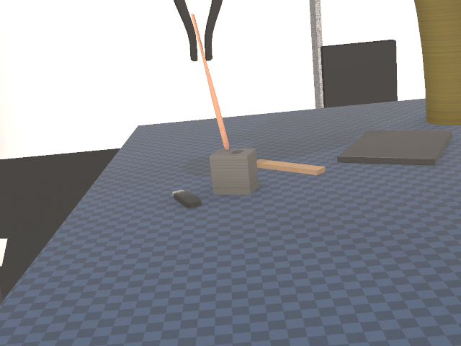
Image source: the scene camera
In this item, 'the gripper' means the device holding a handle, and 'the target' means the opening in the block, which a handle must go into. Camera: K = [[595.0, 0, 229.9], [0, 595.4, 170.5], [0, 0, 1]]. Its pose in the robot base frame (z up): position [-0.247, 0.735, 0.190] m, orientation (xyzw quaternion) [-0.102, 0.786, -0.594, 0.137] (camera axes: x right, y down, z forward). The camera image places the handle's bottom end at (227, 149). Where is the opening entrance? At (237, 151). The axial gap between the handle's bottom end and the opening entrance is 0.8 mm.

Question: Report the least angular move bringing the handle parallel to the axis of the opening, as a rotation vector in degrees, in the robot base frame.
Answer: [-1, -10, 0]

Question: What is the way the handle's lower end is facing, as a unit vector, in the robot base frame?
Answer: [-0.17, 0.02, -0.99]

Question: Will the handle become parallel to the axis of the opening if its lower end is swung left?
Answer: yes

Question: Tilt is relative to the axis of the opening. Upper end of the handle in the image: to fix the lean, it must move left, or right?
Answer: right

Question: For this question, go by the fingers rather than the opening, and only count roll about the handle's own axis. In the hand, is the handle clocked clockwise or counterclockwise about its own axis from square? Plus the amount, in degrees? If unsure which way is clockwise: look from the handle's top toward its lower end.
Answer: Hard to tell from this view: somewhere between 36° clockwise and 6° counterclockwise. A closer look or another angle would help.

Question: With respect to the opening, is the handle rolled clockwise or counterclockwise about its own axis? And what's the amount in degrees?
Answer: Can't tell exactly from this view: somewhere between 18° clockwise and 24° counterclockwise. A closer look or another angle would help.

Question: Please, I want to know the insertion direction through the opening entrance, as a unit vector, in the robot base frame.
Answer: [0.00, 0.00, -1.00]

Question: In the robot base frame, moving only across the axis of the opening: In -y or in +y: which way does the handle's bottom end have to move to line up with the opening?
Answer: +y

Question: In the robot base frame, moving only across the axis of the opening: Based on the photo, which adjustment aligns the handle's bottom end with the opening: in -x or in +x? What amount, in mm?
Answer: -x, 14 mm

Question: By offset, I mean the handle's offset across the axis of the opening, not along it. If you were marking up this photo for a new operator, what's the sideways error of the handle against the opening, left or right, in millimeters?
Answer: Left, 10 mm

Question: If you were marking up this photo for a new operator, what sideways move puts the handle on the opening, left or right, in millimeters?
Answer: Right, 10 mm

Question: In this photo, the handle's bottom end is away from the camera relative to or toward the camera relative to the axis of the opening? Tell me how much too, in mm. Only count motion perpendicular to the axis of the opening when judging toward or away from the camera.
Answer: Can't tell exactly from this view: somewhere between 8 mm away and 28 mm away. A closer look or another angle would help.

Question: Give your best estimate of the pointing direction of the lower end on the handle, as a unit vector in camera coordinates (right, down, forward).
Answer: [0.25, 0.95, 0.18]

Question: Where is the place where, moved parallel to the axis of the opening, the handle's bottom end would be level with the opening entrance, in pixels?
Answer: (227, 150)
